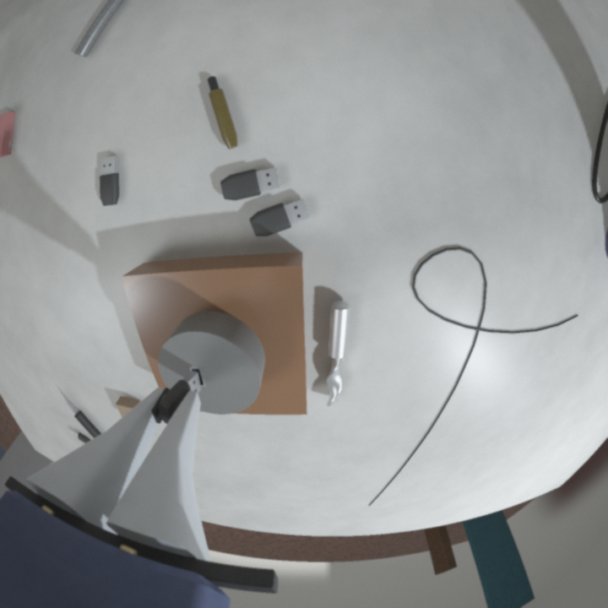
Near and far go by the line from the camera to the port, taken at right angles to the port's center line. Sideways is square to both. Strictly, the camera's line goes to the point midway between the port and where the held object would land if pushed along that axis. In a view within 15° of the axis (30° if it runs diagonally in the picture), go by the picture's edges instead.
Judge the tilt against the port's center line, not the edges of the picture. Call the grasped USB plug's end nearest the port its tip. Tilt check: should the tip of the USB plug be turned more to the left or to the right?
left

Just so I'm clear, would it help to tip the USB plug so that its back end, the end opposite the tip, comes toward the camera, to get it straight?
No

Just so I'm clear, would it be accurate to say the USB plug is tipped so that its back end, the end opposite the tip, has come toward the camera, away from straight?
Yes

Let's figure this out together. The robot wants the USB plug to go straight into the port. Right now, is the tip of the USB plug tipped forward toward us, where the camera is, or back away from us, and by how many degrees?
Back away from us, 4 degrees.
